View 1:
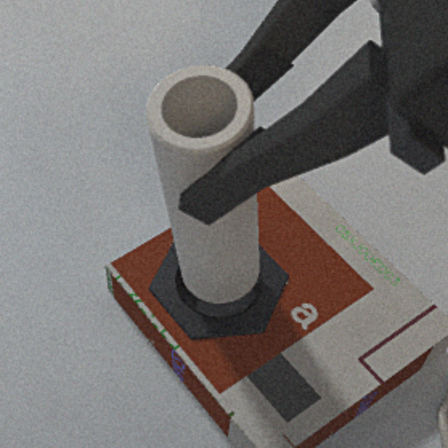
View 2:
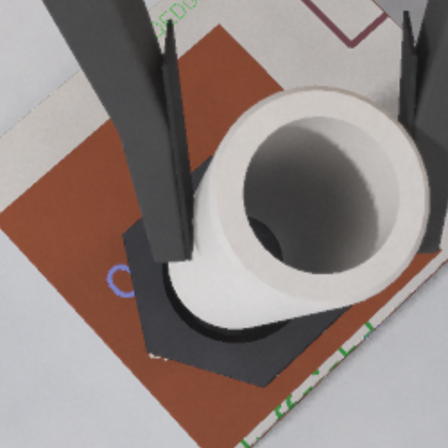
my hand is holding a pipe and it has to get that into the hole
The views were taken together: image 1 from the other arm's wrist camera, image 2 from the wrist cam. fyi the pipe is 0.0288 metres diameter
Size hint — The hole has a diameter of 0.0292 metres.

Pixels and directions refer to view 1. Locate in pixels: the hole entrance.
[219, 281]

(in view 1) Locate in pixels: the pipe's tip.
[220, 267]

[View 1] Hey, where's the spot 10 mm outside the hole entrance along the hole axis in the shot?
[220, 266]

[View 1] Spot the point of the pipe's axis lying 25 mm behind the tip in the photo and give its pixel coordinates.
[215, 235]

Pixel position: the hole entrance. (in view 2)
[237, 268]

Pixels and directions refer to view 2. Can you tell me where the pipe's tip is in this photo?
[236, 261]

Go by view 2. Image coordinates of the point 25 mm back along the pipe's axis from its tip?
[251, 249]

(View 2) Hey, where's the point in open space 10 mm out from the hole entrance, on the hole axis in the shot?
[236, 260]

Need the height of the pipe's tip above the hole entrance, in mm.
9.0

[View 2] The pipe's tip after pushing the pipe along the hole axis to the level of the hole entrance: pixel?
[237, 268]

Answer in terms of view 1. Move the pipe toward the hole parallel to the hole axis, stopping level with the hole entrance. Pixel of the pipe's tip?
[219, 281]

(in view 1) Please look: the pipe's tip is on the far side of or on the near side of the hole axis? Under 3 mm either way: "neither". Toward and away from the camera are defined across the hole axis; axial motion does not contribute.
neither

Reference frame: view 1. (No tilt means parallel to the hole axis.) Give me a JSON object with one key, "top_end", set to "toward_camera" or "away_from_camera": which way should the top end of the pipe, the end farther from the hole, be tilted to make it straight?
{"top_end": "away_from_camera"}

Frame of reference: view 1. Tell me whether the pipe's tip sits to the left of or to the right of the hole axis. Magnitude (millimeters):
0.0 mm

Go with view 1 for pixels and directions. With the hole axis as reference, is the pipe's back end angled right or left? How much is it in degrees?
6° left

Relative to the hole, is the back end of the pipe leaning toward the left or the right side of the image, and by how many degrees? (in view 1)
Toward the left side, 6 degrees

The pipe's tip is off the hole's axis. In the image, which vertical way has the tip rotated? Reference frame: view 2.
Up

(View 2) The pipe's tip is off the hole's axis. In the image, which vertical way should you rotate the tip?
Down
